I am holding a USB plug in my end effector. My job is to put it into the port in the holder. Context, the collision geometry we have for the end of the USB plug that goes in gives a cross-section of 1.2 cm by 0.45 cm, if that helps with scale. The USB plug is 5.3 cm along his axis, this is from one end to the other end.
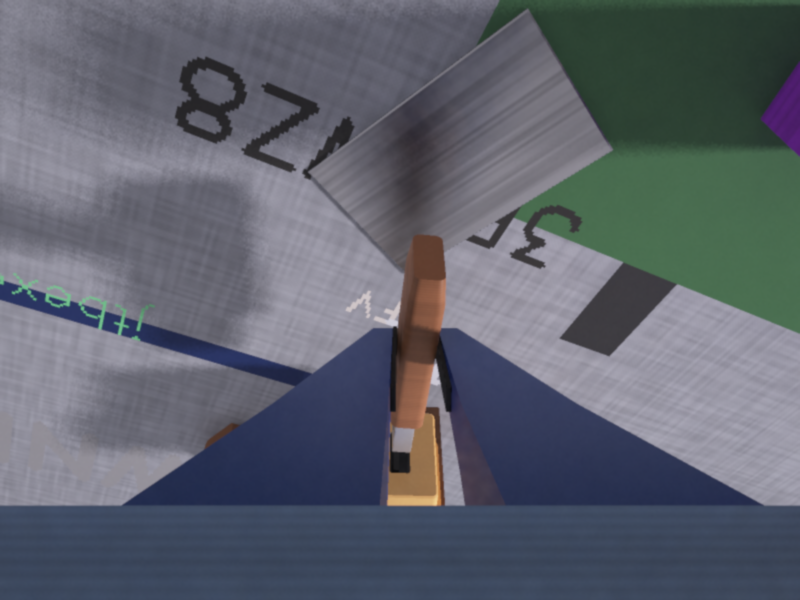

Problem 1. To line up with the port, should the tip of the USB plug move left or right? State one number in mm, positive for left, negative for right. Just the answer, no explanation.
-0.1
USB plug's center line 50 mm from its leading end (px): [426, 269]
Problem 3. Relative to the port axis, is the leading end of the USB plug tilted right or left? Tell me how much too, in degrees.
Left, 3 deg
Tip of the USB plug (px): [401, 432]
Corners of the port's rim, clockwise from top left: [390, 431], [409, 432], [410, 473], [389, 472]
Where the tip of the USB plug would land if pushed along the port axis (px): [399, 451]
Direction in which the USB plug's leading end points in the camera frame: [-0.10, 0.76, 0.64]
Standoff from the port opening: 7.8 mm
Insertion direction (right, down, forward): [-0.04, 0.77, 0.64]
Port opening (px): [399, 451]
